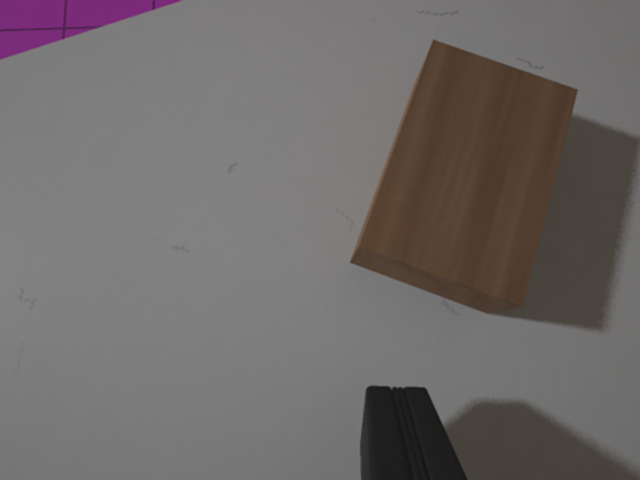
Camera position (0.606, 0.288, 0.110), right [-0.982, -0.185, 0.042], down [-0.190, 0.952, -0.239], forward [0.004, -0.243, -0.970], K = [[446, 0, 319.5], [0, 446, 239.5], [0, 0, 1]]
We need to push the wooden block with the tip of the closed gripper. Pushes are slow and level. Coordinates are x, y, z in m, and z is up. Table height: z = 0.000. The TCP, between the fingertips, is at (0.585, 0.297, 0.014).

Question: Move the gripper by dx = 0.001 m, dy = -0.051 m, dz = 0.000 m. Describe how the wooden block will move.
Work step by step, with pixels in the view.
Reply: The push goes from (392, 418) to (420, 186).
In the view, it goes mostly up.
The center of mass is at (460, 178). Projected to the push's height, it's at (467, 171).
The push's line passes left of the center of mass.
Pushing up, left of the center of mass, turns it clockwise.
Answer: It slides, and turns clockwise by about 15° (seen from above).
